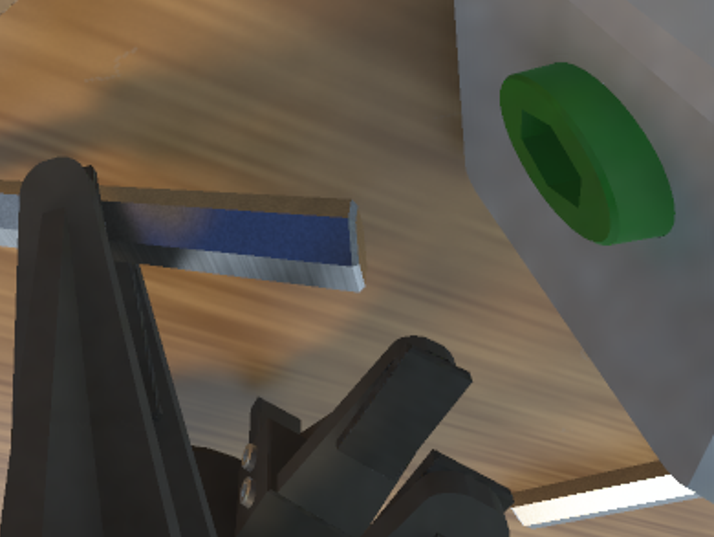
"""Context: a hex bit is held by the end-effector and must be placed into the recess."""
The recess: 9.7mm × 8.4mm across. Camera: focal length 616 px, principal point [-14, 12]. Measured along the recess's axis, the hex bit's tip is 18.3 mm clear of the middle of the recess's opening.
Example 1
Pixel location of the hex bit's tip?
[361, 245]
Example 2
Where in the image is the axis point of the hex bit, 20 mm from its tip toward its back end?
[174, 228]
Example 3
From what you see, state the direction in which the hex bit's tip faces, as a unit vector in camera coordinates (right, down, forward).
[0.81, -0.11, -0.58]
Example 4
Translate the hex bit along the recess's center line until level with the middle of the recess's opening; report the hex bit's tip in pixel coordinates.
[567, 204]
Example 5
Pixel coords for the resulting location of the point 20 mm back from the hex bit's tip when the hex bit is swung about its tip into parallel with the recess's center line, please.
[174, 282]
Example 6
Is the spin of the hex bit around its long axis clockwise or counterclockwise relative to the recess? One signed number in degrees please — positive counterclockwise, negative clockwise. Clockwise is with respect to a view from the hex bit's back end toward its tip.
+5
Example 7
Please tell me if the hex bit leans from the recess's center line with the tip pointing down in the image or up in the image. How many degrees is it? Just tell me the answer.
17° down
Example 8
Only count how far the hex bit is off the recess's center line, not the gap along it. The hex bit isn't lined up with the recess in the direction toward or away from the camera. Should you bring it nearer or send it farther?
Nearer
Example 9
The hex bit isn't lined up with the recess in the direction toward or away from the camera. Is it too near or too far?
Too far
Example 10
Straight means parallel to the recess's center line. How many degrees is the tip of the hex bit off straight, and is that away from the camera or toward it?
11°, toward the camera
